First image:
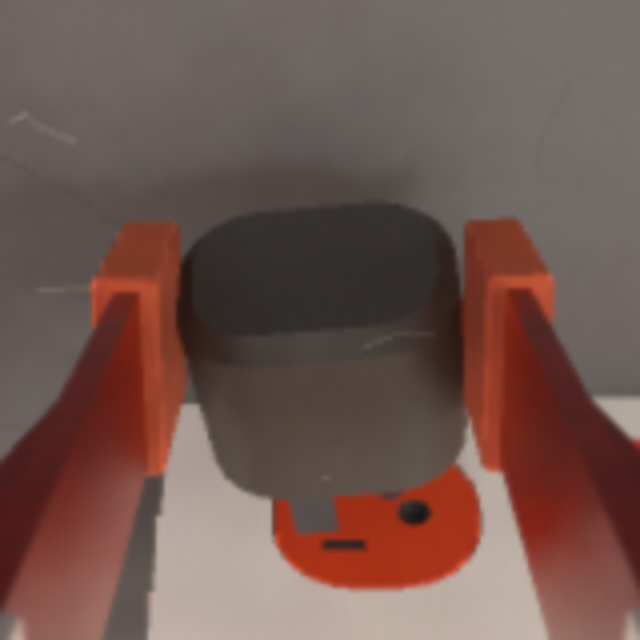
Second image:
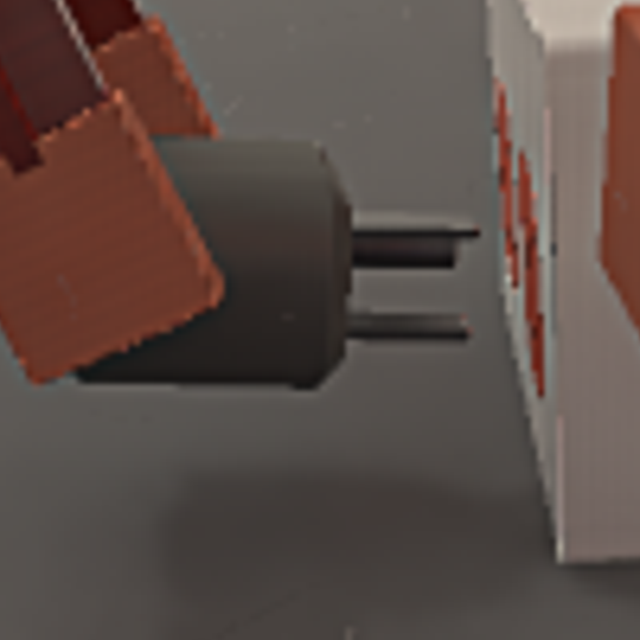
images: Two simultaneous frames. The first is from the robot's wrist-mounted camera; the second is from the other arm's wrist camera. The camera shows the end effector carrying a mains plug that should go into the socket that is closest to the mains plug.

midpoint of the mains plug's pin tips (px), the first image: (351, 491)
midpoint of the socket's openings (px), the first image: (376, 513)
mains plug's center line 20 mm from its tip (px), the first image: (337, 411)
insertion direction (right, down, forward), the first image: [0.01, 0.81, 0.59]
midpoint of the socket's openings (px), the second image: (530, 273)
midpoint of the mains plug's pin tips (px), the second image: (463, 265)
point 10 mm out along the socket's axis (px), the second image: (451, 279)
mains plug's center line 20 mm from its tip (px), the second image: (301, 261)
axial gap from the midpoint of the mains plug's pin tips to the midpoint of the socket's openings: 8.5 mm
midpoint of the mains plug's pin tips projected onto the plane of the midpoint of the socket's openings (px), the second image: (532, 260)
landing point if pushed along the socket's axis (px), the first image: (350, 528)
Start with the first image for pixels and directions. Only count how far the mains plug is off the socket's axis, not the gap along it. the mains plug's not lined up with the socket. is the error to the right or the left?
to the left
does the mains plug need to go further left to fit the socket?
no
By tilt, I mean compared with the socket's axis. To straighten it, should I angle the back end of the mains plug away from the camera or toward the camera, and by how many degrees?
Away from the camera, 8 degrees
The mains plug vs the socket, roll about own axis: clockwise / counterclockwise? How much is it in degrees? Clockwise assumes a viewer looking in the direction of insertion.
0 degrees
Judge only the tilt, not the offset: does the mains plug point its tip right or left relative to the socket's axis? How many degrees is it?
6 degrees right
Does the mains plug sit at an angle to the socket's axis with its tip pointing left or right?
right
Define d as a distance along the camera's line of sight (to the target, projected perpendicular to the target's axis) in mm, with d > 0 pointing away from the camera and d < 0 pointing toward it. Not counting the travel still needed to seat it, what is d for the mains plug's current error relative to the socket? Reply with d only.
-3.3
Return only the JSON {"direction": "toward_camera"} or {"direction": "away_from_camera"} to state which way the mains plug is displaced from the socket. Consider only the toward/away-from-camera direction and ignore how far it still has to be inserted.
{"direction": "toward_camera"}
